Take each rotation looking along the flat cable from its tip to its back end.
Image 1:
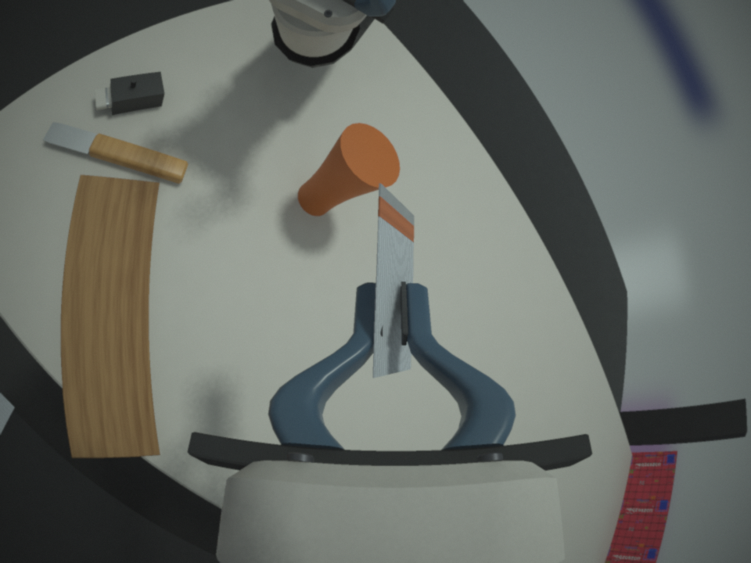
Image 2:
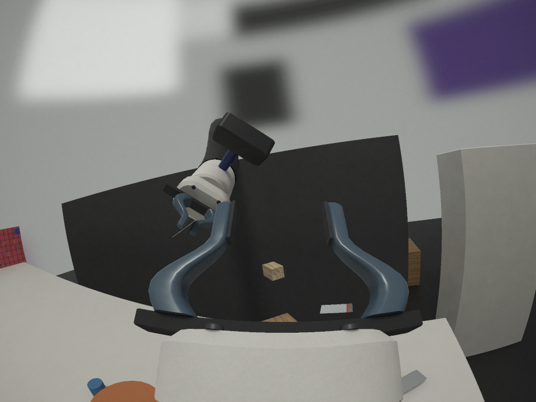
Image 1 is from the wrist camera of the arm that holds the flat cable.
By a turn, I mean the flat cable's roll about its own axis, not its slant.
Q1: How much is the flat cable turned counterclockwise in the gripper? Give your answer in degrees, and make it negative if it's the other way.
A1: -24

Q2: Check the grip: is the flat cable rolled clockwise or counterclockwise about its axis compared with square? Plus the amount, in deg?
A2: 24° clockwise
